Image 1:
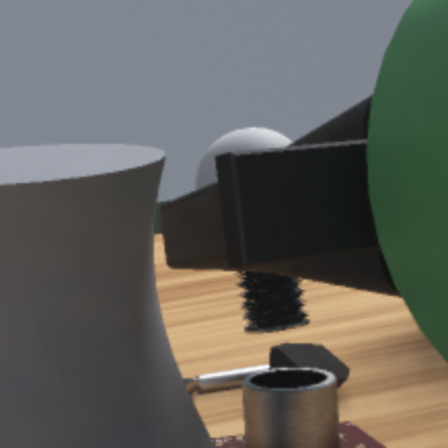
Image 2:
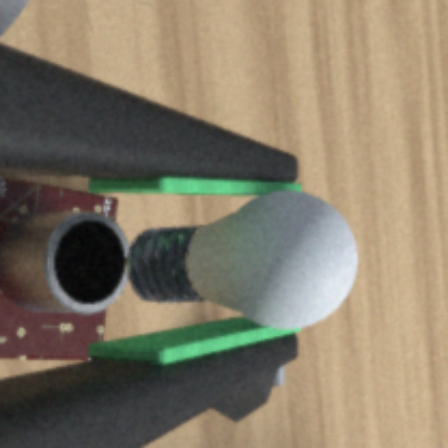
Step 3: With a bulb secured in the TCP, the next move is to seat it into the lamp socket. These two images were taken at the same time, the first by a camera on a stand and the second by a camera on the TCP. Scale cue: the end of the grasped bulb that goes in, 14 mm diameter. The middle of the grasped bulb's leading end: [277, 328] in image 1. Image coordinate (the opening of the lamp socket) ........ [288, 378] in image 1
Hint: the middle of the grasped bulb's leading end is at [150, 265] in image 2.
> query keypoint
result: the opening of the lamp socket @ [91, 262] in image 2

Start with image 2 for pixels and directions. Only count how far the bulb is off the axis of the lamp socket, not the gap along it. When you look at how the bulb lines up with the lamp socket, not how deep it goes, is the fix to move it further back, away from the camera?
No

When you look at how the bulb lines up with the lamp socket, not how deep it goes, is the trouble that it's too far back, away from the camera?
Yes

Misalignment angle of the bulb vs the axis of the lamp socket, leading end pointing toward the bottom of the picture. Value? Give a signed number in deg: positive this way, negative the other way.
+3

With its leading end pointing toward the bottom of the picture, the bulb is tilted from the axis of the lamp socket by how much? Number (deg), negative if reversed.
+3

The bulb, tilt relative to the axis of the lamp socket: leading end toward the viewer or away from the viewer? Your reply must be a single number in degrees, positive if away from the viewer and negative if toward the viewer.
-9

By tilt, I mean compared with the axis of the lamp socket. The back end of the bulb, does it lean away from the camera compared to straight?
Yes
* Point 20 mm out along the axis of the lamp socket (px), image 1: [282, 280]
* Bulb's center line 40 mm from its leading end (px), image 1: [244, 133]
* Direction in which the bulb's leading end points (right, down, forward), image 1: [0.16, 0.99, -0.03]
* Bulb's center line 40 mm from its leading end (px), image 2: [343, 256]
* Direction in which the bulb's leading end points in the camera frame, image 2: [-0.92, 0.06, 0.38]
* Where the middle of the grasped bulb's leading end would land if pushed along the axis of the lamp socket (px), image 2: [116, 265]
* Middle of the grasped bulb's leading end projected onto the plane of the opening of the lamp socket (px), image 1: [280, 372]

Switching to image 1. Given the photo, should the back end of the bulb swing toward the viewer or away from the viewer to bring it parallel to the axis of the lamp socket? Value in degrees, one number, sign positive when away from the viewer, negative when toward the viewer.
-7

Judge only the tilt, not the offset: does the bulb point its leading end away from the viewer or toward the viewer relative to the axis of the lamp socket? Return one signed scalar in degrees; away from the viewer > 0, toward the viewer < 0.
-7
